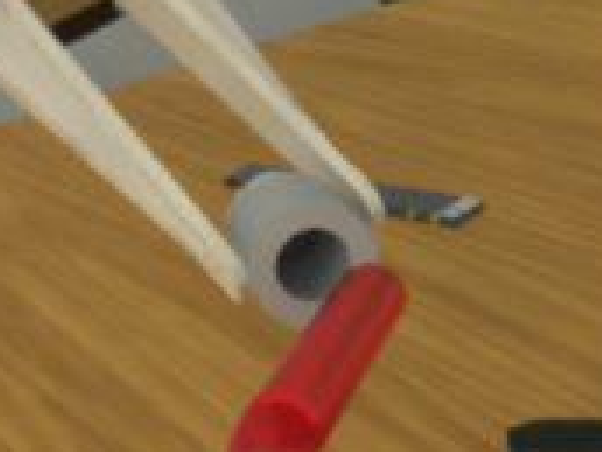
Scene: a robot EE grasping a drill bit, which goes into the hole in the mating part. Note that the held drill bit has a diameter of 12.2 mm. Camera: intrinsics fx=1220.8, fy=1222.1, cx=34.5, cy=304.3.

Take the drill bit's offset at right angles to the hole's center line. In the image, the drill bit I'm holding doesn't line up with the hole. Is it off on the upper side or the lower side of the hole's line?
lower
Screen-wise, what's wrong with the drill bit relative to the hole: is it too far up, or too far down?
It's too far down on the screen.
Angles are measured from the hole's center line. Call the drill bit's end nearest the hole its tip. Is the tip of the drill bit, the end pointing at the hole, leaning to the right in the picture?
Yes
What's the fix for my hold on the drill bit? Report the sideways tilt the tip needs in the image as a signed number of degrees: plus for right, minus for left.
-27°
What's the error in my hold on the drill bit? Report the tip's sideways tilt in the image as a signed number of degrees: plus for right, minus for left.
27°
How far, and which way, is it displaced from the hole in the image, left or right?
9 mm right
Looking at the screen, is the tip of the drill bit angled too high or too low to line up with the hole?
Too high
